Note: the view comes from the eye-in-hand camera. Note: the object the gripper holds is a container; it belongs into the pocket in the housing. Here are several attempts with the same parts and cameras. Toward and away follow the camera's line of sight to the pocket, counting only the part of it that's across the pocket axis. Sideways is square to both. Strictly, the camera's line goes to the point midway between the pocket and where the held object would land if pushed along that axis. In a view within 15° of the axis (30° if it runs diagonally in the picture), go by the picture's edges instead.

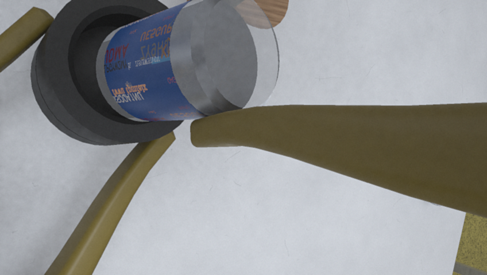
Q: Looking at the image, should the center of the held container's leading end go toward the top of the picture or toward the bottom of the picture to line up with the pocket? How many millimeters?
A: 3 mm up
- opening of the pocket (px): (132, 65)

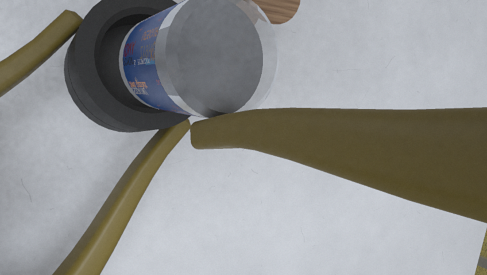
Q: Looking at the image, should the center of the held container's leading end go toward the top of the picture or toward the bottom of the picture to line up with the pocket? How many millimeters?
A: 3 mm up
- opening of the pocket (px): (150, 60)

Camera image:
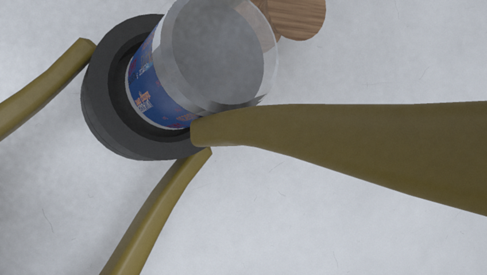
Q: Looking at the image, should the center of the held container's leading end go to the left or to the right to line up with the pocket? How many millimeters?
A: 0 mm
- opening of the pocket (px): (167, 86)

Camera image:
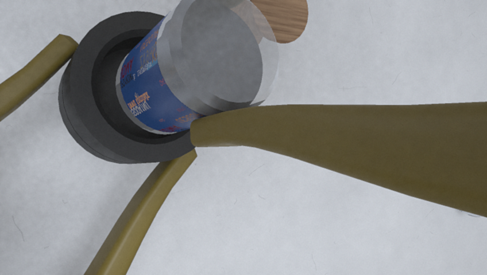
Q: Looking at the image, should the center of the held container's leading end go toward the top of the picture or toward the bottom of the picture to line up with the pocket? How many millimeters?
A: 2 mm up
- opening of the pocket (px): (153, 86)

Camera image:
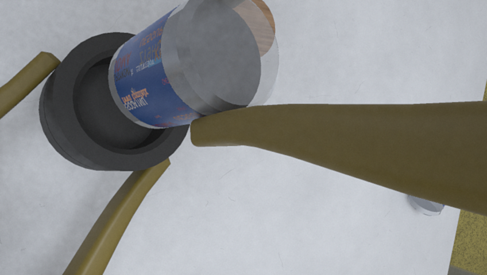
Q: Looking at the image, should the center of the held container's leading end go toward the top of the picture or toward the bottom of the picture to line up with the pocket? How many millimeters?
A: 3 mm down
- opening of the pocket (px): (130, 101)

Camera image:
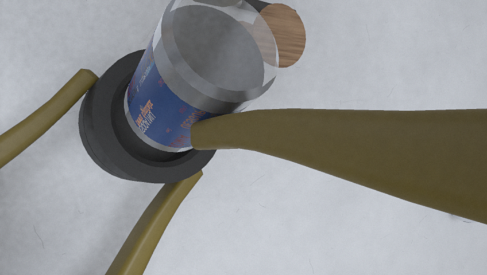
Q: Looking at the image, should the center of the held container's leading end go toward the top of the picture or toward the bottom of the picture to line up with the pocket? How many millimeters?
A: 1 mm down
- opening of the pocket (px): (164, 115)

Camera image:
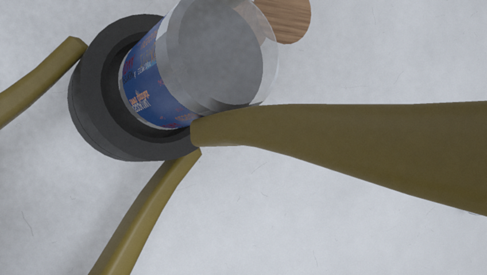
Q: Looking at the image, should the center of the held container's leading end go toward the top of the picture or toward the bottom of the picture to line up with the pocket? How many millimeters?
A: 0 mm
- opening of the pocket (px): (159, 87)

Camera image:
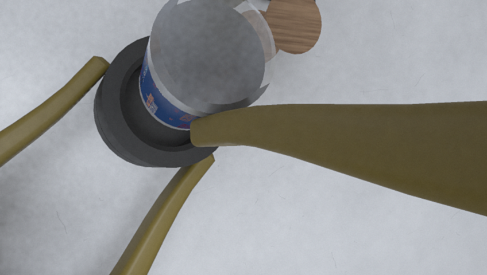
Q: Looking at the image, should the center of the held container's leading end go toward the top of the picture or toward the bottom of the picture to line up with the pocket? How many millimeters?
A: 2 mm down
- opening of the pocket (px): (173, 100)
